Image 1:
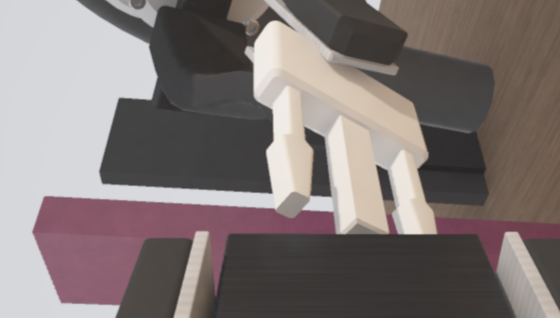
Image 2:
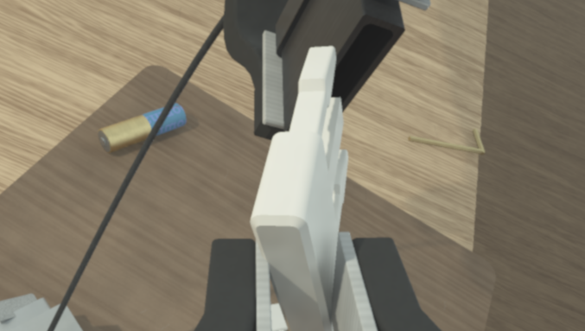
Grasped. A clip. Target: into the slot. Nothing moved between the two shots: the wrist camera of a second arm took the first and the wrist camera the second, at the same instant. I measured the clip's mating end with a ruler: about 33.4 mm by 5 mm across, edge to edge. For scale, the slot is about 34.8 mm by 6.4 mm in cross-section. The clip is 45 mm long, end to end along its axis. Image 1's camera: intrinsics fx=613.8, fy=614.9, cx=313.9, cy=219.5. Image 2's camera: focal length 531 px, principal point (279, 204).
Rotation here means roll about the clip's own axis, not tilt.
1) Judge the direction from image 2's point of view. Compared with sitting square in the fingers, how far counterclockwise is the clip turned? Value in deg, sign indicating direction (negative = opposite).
+13
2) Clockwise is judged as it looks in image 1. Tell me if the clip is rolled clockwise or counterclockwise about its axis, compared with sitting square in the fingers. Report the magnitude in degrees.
clockwise, 13 degrees
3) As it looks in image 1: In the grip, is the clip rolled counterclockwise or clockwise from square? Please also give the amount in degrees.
clockwise, 13 degrees
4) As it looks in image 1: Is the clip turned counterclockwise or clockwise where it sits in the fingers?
clockwise
